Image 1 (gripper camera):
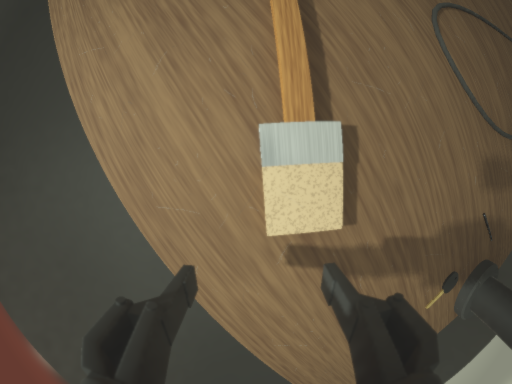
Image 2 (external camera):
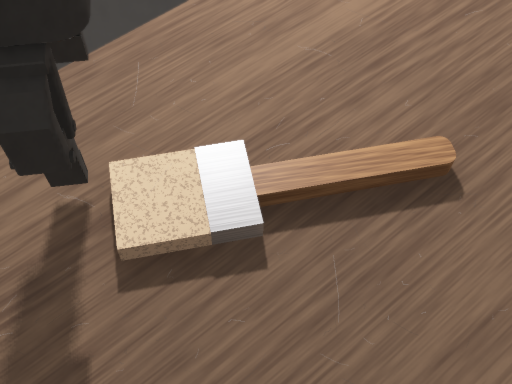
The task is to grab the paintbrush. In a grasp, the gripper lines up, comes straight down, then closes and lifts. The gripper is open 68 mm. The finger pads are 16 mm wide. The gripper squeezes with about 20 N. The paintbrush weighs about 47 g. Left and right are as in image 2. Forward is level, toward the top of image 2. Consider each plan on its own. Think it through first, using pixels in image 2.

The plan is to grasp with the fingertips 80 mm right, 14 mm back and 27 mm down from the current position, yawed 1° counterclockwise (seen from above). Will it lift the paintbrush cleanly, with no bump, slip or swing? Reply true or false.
Open fingertips: (230, 118) and (249, 230)
Their height above the table: 19 mm
Way in: clear.
Between the pads: nothing. They close 6 mm short of it.
Answer: false

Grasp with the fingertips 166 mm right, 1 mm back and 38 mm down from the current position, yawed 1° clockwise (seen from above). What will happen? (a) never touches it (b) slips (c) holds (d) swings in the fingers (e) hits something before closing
Open fingertips: (387, 114) and (418, 219)
Their height above the table: 8 mm
Way in: clear.
The fingers overlap it by 4 mm from their tips.
Width at the pads: 18 mm
Once gripped, the pads press on it head-on.
Weight: about 47 g
Center of mass: (250, 187), 82 mm horizontally from the middle of where it's gripped
The pads can hold that.
Answer: c

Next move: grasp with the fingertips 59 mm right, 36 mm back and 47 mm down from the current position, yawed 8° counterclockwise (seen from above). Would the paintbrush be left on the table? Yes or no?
Open fingertips: (184, 176) and (215, 288)
Their height above the table: -2 mm
Way in: a finger hits the paintbrush at (196, 156).
Answer: Yes

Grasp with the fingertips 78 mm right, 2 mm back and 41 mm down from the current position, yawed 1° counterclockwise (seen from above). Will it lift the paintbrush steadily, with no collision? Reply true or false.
Open fingertips: (227, 118) and (245, 223)
Their height above the table: 4 mm
Way in: a finger hits the paintbrush at (261, 215).
Answer: false

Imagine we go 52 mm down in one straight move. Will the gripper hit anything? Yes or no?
Path of the gripper's tip: (71, 114) to (94, 175)
Height above the table: 46 mm to -6 mm
After 46 mm, a finger hits the table at (107, 223).
Answer: Yes
